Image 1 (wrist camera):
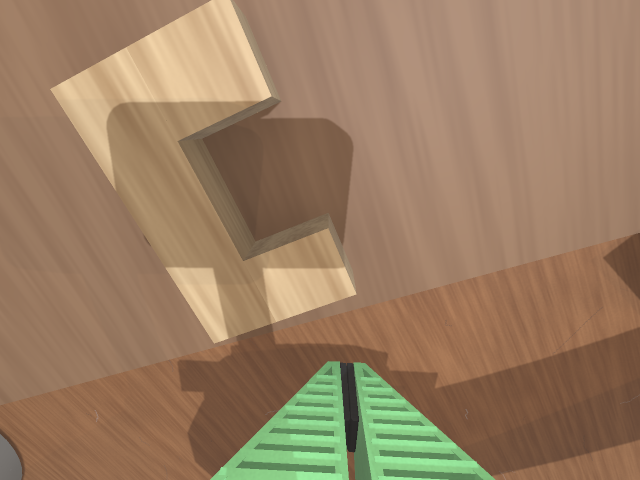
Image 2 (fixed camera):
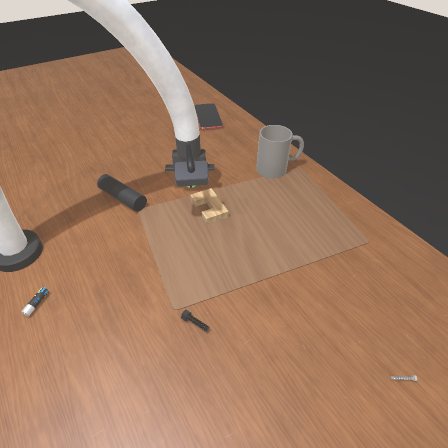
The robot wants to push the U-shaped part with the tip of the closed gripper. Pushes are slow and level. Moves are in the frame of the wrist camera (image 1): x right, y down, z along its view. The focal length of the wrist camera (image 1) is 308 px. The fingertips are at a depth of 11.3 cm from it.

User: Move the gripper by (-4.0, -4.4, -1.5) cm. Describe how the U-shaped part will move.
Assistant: It slides, and turns clockwise by about 15° (seen from above).
